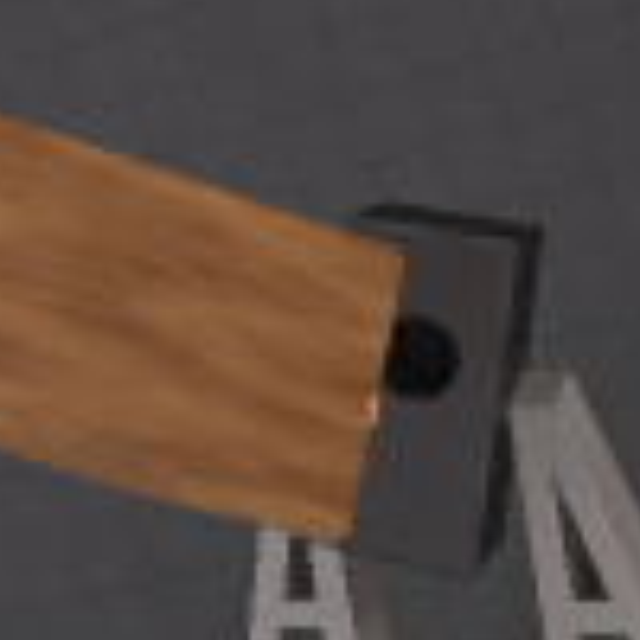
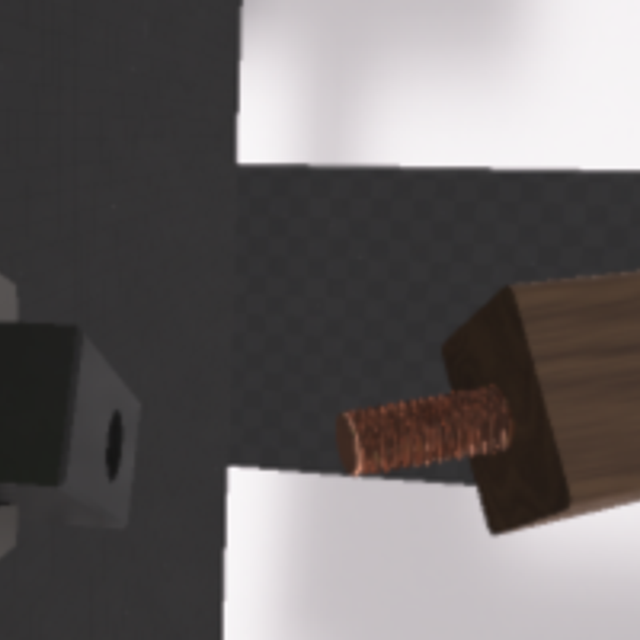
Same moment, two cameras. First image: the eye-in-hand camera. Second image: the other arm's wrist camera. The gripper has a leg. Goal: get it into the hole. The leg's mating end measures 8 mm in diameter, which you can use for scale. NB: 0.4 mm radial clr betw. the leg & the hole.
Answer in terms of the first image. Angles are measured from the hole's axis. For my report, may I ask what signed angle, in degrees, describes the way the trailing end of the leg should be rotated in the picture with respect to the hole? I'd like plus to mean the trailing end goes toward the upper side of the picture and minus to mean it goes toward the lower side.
-15.7°
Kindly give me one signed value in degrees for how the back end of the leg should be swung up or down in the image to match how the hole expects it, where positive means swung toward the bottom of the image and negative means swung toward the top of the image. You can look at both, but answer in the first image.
+15.7°
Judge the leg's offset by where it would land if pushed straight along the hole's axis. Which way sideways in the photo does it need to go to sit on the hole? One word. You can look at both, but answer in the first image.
right
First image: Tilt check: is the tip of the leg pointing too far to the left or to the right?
right
